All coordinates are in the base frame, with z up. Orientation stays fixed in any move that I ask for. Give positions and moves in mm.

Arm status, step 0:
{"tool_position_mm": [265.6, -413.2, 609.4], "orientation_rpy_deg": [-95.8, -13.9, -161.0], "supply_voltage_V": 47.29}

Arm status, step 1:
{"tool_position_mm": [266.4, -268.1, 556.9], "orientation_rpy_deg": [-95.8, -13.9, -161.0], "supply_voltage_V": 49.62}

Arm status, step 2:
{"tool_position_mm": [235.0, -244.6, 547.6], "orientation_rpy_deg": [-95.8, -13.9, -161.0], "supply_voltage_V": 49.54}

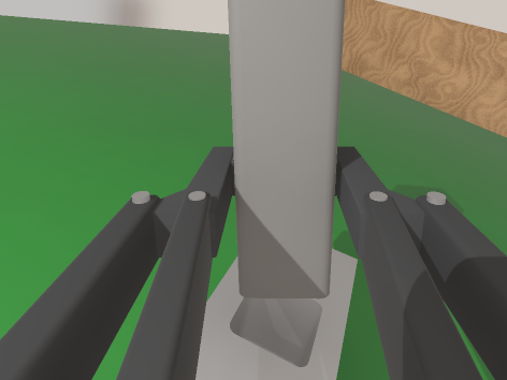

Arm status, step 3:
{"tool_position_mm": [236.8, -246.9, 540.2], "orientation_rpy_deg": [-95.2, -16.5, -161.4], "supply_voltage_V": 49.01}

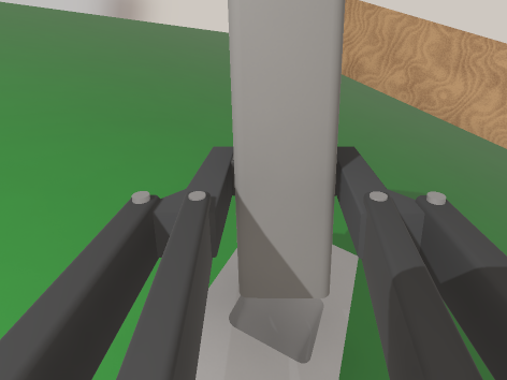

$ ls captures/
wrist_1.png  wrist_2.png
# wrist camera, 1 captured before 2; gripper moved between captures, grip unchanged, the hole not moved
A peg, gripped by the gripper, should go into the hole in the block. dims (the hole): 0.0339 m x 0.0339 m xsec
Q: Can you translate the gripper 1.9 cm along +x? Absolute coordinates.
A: [255.8, -246.9, 540.2]

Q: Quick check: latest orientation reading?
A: [-95.2, -16.5, -161.4]

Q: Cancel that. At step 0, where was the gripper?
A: [265.6, -413.2, 609.4]
